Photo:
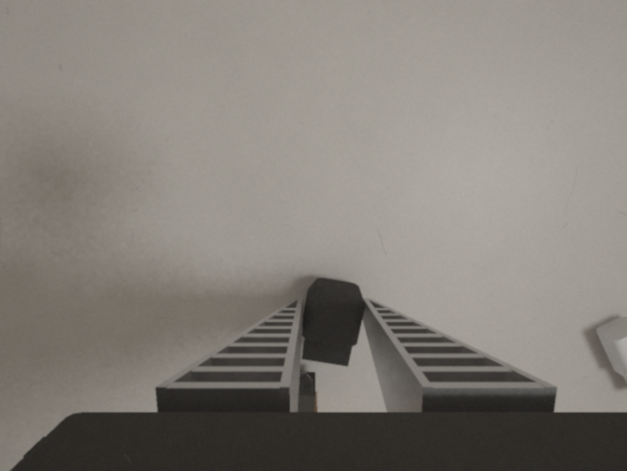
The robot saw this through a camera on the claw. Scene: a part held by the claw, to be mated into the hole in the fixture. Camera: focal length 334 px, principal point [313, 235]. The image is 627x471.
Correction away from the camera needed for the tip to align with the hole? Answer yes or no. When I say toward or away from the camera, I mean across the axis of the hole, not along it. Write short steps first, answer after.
Tip at [324, 354], hole at [288, 380]
Gap along the axis ≈ 11.1 mm
Pushed straight in, it lands at [322, 375]
Its miss has a component of 8.2 px away from the camera
Scale that way ≈ 1.28 px/mm
Offset = 8.2 / 1.28 = 6.4 mm
=> no
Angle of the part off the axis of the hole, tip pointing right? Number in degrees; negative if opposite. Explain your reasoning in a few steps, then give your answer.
Tip at [324, 354]
30 mm back along its center line: [336, 295]
If it were straight, that would be at [330, 294]
The difference has a component of 5.9 px right
At about 2.2 px/mm, that's 5.9 / 2.2 = 2.7 mm
Its tail end leans asin(2.7 / 30) = 5° that way, so its tip points left
=> -5
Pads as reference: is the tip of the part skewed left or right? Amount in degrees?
10° left
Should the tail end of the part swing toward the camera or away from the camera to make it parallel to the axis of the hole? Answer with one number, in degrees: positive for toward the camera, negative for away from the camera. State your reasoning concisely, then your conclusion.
Tip at [324, 354]
30 mm back along its center line: [336, 295]
If it were straight, that would be at [330, 294]
The difference has a component of 0.3 px toward the camera
At about 0.77 px/mm, that's 0.3 / 0.77 = 0.4 mm
Its tail end leans asin(0.4 / 30) = 1° that way, so its tip points away from the camera
=> -1
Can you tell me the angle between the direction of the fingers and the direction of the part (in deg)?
88
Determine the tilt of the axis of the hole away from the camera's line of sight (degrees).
56
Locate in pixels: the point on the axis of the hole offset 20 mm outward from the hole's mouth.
[291, 340]
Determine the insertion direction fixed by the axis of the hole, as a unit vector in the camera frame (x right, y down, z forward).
[-0.08, 0.98, 0.18]
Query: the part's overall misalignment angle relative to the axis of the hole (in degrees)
5
